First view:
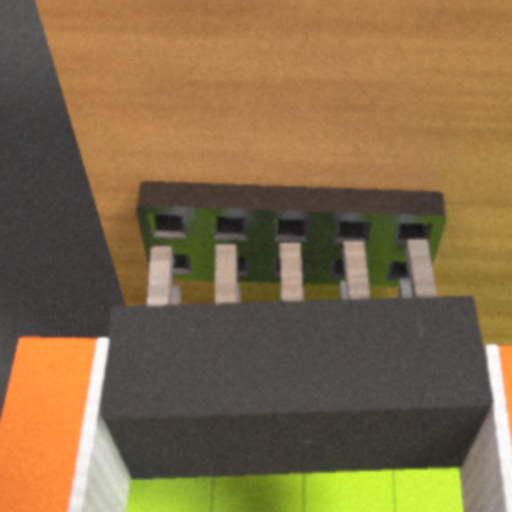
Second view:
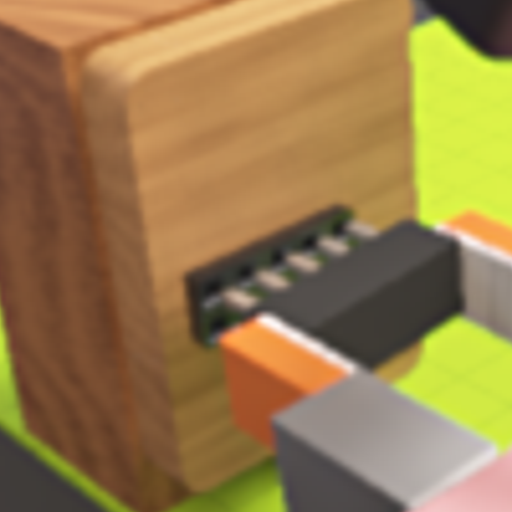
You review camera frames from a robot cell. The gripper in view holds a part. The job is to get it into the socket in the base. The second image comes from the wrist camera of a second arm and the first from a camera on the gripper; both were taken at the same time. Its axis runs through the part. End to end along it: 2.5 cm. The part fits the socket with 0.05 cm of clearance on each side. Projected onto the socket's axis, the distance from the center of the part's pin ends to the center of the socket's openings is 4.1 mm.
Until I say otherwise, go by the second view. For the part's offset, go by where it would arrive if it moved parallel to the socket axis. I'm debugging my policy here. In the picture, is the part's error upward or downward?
Upward
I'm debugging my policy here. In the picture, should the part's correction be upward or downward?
Downward
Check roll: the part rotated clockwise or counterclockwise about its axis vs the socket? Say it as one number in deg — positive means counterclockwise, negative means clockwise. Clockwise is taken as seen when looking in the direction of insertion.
1
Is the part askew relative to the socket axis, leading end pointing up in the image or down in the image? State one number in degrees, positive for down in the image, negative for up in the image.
3
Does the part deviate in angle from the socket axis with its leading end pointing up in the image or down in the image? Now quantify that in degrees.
Down, 3°
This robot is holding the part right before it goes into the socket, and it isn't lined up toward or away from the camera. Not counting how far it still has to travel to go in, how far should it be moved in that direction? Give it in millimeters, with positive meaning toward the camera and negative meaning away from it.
-0.7 mm
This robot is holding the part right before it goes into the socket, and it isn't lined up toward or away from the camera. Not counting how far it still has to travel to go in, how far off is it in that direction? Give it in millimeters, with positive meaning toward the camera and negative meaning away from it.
+0.7 mm
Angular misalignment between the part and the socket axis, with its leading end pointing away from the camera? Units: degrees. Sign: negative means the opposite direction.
-1
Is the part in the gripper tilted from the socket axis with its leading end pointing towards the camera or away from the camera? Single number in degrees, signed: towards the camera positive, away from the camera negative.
1
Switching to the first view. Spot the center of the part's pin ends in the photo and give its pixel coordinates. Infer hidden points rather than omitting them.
[290, 269]
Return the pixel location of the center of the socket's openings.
[290, 249]
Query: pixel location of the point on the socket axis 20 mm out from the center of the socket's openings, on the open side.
[287, 379]
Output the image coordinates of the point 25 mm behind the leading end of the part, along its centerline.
[298, 442]
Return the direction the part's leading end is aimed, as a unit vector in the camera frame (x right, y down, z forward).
[-0.04, -0.86, 0.51]
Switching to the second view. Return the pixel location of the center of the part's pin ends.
[295, 280]
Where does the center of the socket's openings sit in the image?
[281, 278]
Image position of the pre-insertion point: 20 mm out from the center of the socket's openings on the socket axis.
[350, 314]
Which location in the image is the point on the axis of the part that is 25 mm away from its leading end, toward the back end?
[388, 321]
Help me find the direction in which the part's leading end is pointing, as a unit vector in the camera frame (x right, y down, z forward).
[-0.74, -0.33, 0.59]
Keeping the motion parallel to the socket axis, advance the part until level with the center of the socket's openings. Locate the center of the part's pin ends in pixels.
[281, 273]
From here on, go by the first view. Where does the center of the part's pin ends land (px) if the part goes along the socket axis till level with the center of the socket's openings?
[290, 244]
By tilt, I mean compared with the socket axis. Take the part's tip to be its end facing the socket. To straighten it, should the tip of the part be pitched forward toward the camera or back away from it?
The tip should be pitched forward toward the camera.
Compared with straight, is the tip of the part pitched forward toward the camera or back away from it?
The tip is pitched back away from the camera.
